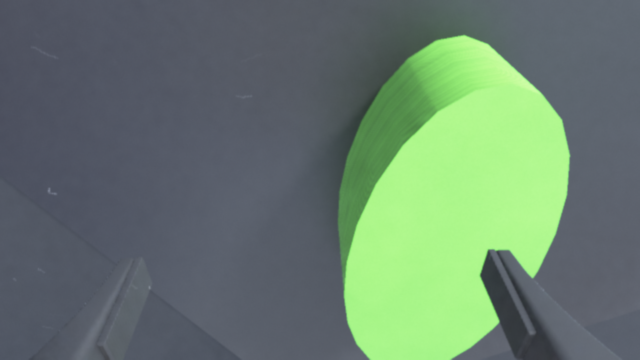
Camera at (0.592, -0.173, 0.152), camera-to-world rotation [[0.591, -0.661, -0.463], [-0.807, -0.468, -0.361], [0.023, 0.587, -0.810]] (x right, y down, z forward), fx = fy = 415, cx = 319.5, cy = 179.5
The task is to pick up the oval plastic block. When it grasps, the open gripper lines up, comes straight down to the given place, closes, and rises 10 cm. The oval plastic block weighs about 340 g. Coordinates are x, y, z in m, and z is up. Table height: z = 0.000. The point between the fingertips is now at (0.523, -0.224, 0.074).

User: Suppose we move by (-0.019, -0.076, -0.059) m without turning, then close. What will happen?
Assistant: It's held firmly, and lifts cleanly.

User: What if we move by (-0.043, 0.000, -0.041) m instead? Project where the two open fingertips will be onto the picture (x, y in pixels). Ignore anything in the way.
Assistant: (136, 252) and (365, 247)

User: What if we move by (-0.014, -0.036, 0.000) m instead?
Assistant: (237, 338) and (522, 331)

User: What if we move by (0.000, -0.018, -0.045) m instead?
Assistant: (230, 197) and (473, 192)

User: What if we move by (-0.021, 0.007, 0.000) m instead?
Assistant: (97, 300) and (413, 292)

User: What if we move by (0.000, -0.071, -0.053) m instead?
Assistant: (341, 240) and (548, 235)

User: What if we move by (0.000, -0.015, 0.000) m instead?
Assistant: (197, 289) and (516, 282)
